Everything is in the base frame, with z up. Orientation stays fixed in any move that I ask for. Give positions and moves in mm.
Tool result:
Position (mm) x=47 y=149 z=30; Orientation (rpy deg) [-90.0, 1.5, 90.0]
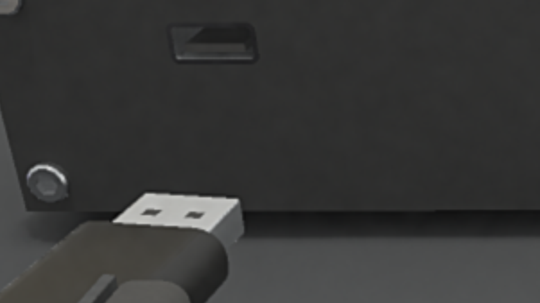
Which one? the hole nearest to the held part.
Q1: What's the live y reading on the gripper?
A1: 149 mm
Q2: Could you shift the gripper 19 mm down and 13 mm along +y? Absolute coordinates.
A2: x=47 y=162 z=11
